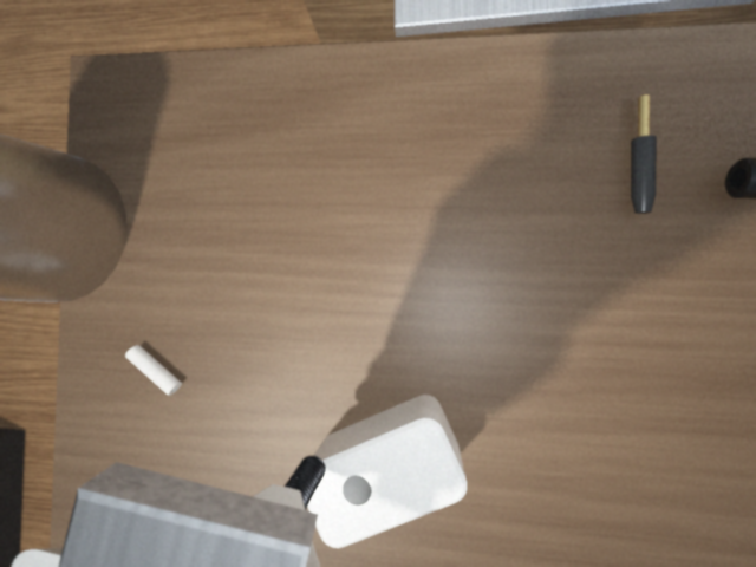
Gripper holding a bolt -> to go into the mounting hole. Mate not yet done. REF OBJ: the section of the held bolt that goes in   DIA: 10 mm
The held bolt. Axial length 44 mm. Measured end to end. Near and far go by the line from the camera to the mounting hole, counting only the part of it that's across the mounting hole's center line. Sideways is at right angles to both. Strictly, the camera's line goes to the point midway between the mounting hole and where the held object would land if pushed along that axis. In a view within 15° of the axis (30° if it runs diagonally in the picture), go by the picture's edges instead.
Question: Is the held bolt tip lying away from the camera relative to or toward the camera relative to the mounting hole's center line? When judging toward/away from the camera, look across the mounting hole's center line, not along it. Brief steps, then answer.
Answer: Leading end at [313, 467], mounting hole at [356, 490]
Gap along the axis ≈ 5.1 mm
Pushed straight in, it lands at [317, 461]
Its miss has a component of 6.7 px toward the camera
Scale that way ≈ 2.68 px/mm
Offset = 6.7 / 2.68 = 2.5 mm
So: toward

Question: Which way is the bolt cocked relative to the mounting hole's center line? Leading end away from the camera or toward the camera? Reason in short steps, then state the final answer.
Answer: If it were straight, the bolt would be seen about 28° from end-on
It's seen about 37° from end-on
Its tail end leans 37 - 28 = 9° away from the camera, so its leading end points toward the camera
So: toward
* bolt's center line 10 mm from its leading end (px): [302, 484]
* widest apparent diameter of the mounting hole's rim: 31 px
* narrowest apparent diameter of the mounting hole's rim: 29 px
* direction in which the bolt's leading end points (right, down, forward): [0.19, -0.11, 0.98]
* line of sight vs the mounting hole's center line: 28°
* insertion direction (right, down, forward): [0.12, 0.02, 0.99]
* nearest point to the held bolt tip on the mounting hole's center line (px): [354, 497]
